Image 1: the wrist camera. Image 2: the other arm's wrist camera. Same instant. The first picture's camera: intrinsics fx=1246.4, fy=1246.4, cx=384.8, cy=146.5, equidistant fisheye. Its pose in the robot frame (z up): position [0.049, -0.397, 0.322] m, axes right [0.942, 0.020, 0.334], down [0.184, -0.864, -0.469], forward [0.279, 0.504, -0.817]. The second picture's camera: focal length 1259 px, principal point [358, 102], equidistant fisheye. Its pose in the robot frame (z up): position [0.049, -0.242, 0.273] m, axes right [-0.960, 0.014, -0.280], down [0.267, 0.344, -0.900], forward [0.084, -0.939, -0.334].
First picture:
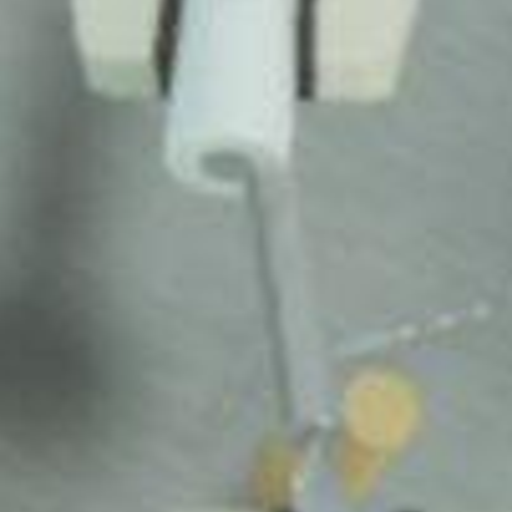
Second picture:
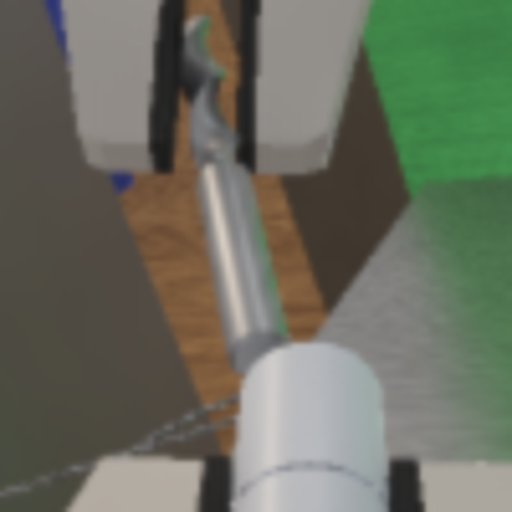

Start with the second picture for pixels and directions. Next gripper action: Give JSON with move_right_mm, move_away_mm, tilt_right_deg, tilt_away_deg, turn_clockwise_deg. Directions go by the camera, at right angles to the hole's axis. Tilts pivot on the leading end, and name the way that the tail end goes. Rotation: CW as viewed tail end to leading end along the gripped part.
{"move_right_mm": 4.7, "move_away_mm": 1.8, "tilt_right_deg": 11, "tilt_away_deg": 8, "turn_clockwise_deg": 0}
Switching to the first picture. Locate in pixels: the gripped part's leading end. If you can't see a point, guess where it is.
[269, 184]
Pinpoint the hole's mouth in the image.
[226, 165]
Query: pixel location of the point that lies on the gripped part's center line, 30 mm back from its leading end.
[315, 455]
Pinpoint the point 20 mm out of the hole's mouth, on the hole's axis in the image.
[212, 348]
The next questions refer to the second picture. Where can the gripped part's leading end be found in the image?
[260, 359]
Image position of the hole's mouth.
[311, 397]
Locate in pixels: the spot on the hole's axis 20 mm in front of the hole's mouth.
[312, 283]
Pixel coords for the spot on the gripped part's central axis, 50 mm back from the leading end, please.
[203, 81]
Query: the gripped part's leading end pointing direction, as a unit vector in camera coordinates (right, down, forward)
[0.20, 0.52, -0.83]
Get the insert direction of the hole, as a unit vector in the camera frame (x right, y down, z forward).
[0.03, 0.39, -0.92]
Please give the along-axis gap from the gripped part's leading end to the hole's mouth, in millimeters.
3 mm
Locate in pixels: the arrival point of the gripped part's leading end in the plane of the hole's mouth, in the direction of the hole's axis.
[259, 379]
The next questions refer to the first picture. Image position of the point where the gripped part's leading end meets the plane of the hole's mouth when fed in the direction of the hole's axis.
[271, 156]
